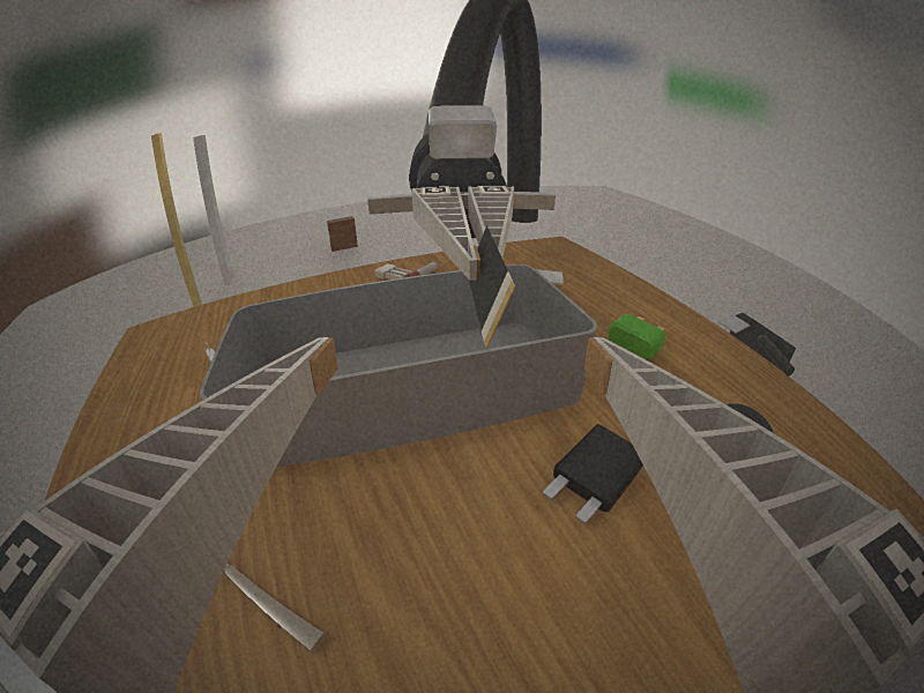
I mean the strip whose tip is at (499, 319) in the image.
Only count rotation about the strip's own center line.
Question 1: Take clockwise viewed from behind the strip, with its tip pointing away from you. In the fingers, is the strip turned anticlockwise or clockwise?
Anticlockwise
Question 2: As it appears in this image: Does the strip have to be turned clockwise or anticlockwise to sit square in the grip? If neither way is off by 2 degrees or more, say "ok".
Anticlockwise
